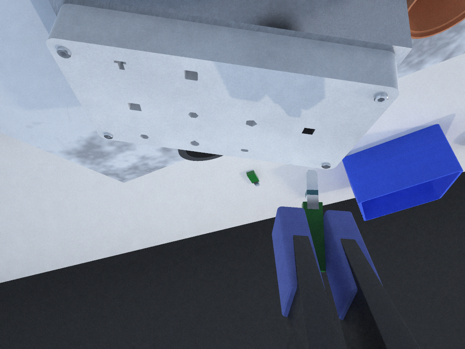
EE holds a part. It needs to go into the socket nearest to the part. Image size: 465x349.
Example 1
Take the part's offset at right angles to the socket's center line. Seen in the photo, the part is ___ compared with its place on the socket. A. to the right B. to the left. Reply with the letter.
A
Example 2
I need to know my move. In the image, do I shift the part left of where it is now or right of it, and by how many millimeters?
Left of it, 1.4 mm
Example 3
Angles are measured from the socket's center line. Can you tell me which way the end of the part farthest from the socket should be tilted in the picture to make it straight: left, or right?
Left
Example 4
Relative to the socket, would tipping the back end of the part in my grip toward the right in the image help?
No
